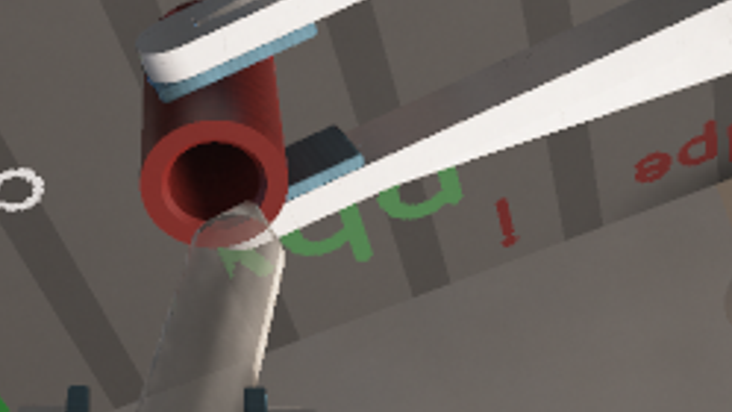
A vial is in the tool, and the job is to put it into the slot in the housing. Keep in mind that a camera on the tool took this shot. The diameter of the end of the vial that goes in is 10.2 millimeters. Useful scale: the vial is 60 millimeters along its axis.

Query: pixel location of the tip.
(248, 211)

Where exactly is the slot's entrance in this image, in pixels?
(214, 185)

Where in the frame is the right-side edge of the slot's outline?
(260, 182)

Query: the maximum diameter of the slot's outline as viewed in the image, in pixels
92

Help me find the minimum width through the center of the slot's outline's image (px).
79

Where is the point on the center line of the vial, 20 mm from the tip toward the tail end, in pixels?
(221, 311)

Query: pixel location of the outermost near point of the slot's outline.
(211, 145)

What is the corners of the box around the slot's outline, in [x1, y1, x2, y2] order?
[167, 145, 260, 224]

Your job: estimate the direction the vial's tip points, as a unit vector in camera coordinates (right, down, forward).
[0.19, -0.46, 0.87]

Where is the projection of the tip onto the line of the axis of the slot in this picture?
(217, 261)

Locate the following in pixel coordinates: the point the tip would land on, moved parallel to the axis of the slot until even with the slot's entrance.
(243, 138)

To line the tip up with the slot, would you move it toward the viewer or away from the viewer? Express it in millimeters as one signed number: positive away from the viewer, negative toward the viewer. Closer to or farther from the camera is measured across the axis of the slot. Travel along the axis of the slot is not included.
+6.4

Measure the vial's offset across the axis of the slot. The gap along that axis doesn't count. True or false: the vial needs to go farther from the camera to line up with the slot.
True

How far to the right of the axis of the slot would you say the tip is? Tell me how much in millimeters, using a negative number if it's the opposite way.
+3.9

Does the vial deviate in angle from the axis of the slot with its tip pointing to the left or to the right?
right
